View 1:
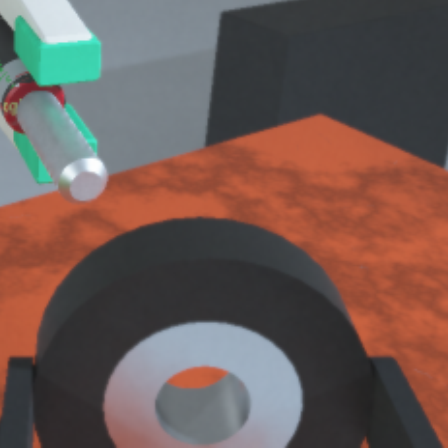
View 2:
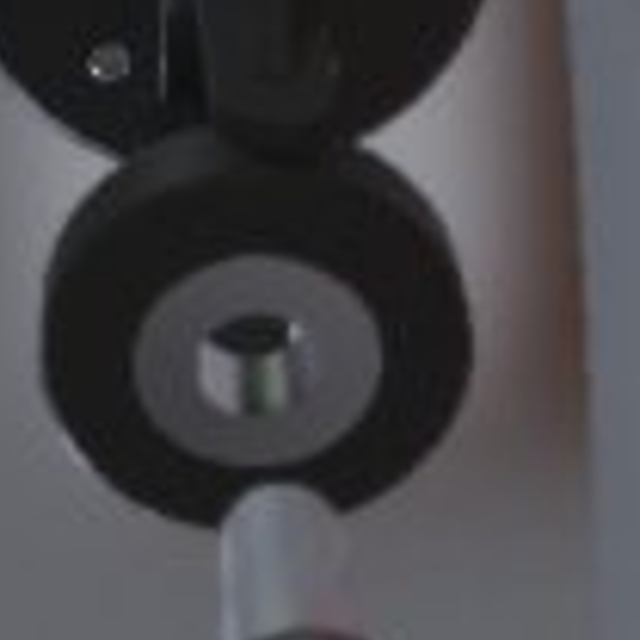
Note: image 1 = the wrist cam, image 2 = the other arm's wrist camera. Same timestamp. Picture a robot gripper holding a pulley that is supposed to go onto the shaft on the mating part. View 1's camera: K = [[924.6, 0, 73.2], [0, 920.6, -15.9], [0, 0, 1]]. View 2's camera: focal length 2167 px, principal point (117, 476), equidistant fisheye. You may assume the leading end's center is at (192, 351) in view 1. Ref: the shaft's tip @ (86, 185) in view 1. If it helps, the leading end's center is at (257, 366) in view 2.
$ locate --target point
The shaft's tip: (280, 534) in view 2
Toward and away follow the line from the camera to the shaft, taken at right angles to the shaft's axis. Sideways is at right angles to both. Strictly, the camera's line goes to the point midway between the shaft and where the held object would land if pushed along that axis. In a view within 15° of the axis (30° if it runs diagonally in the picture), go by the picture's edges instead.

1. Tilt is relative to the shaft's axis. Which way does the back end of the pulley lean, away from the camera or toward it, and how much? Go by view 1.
Toward the camera, 10 degrees.
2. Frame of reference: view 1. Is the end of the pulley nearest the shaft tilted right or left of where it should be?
right
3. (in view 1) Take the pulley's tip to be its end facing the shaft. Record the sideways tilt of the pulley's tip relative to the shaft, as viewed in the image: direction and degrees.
Right, 15°
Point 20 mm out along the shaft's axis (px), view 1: (130, 254)
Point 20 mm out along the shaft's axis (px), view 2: (268, 443)
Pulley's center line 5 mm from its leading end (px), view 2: (254, 334)
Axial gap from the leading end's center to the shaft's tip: 41 mm
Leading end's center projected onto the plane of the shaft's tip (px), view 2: (280, 534)
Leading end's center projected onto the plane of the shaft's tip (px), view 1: (86, 185)
